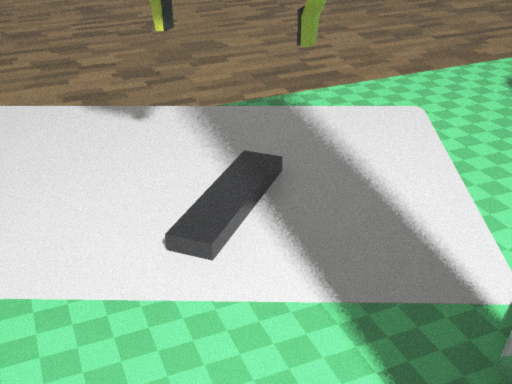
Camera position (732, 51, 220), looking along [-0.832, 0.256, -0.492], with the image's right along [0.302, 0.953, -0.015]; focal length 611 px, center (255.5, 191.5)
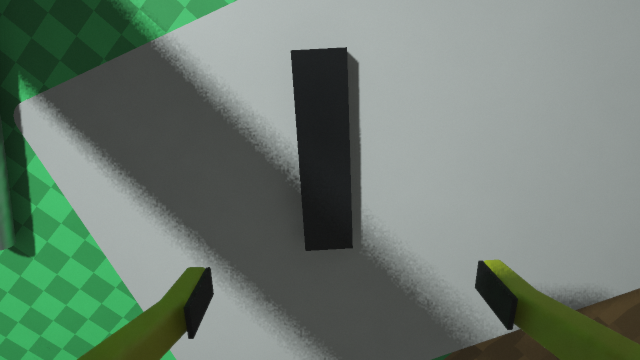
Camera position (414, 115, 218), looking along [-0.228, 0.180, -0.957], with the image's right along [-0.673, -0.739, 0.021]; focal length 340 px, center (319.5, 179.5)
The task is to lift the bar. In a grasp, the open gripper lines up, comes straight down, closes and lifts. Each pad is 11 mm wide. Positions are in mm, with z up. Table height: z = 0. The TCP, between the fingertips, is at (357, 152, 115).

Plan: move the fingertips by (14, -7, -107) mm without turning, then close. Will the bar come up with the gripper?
Yes

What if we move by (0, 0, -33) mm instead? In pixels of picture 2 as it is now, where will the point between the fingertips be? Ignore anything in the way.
(338, 234)

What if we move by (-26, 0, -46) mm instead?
(370, 257)

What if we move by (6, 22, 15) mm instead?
(283, 334)
